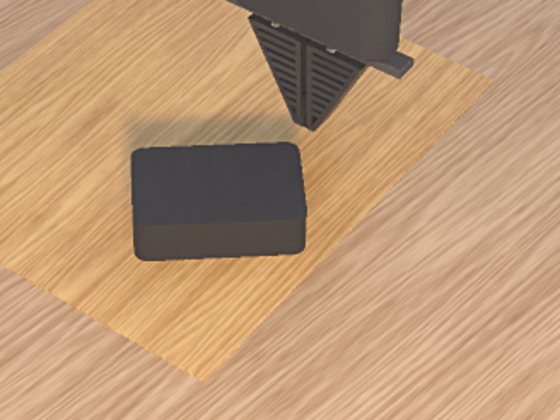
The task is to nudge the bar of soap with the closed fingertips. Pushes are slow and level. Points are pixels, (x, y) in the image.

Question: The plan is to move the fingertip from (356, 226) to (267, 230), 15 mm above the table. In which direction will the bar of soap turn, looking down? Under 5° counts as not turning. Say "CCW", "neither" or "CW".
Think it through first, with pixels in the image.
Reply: In the image, it goes mostly left.
The center of mass is at (217, 200).
The push's line passes below the center of mass.
Pushing left, below the center of mass, turns it clockwise.
Answer: CW
